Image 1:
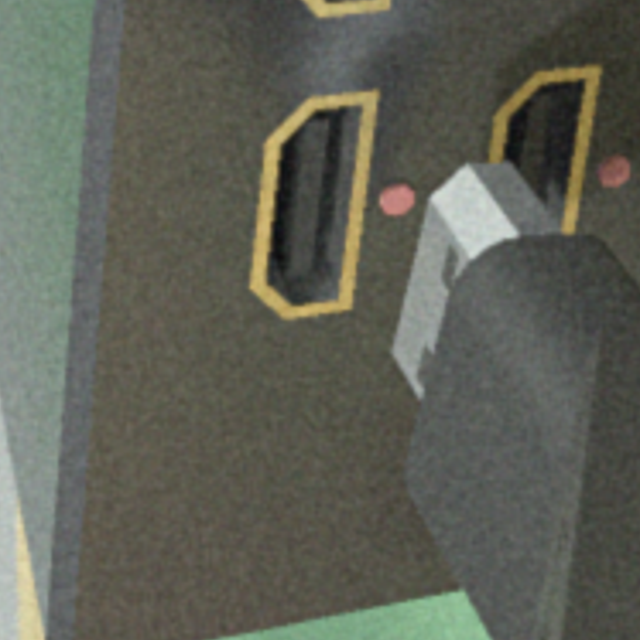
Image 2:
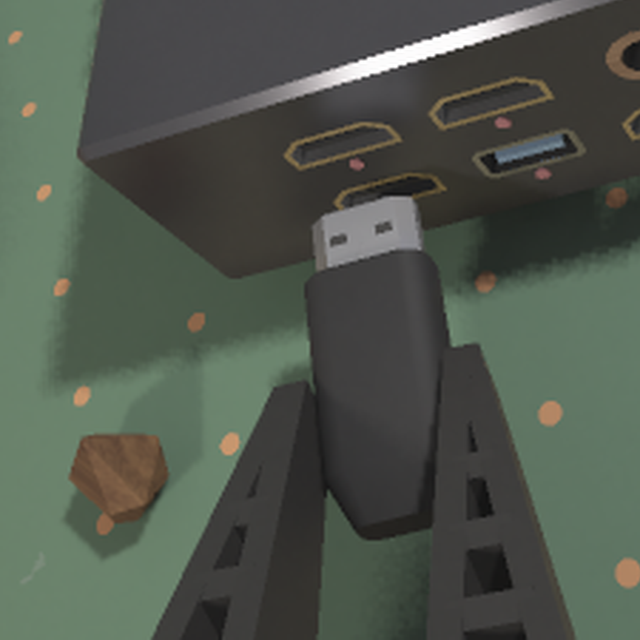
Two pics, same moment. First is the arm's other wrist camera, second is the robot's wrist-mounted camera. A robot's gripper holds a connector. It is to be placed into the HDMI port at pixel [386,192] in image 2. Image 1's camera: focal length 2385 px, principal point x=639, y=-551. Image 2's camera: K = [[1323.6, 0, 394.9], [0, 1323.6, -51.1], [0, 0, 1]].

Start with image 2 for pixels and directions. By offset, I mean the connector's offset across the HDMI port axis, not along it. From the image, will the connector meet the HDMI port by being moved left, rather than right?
No

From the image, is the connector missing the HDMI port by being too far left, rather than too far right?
Yes

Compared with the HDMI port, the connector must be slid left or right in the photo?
Right

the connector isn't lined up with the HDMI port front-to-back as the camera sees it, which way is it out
forward, toward the camera

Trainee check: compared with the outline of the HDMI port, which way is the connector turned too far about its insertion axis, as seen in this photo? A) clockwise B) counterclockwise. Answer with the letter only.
A

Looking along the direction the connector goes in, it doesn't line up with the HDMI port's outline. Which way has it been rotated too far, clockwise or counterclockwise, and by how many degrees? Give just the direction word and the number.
clockwise 9

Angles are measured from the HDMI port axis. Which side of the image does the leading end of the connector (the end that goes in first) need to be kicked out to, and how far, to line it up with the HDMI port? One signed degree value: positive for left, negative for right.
-7°
